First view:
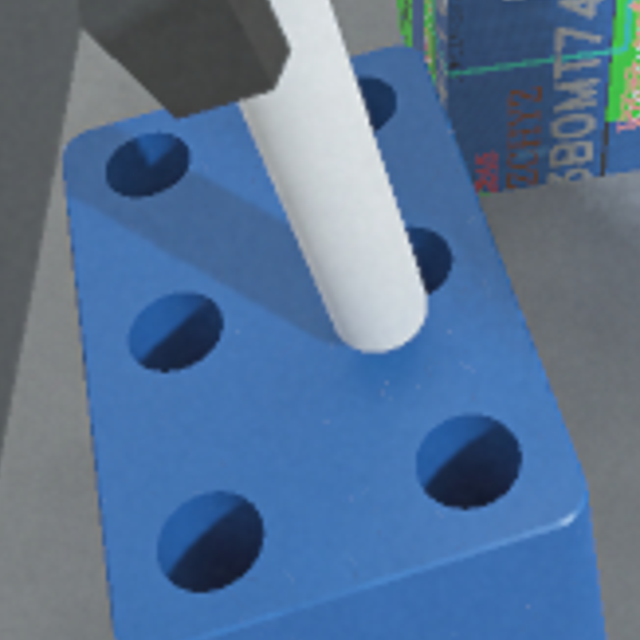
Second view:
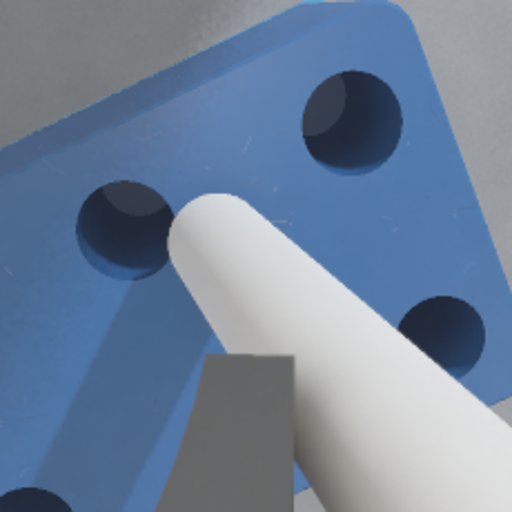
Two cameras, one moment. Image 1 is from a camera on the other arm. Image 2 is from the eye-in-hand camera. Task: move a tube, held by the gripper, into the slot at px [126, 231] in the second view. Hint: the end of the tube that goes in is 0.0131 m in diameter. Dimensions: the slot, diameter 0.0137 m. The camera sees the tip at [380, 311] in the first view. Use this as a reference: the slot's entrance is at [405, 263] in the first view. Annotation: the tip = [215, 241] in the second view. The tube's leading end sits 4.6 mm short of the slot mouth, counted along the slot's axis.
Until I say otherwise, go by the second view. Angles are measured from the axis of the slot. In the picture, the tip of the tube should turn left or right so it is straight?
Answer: right
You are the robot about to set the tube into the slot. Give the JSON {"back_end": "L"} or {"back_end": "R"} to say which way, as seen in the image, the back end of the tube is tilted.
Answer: {"back_end": "R"}
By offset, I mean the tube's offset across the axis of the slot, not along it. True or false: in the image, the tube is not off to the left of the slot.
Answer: True
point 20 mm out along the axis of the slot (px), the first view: [384, 170]
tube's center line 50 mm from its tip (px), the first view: [298, 94]
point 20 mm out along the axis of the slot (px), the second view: [119, 265]
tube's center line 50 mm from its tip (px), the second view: [317, 359]
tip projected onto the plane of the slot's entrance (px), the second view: [214, 234]
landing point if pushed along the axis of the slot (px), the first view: [385, 332]
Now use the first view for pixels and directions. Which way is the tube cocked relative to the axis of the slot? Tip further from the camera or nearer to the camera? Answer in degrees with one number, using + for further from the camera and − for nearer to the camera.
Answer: 7
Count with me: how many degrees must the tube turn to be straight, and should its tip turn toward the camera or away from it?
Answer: 7 degrees, toward the camera.
